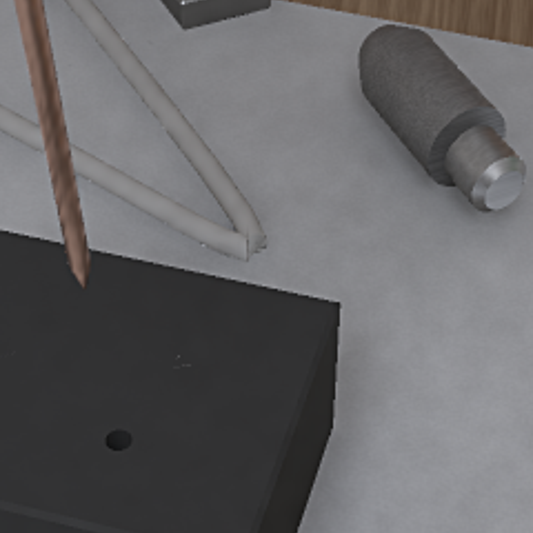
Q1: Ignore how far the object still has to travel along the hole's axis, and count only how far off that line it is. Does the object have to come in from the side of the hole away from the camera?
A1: No
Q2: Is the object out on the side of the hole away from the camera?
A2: No
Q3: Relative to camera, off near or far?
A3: Near
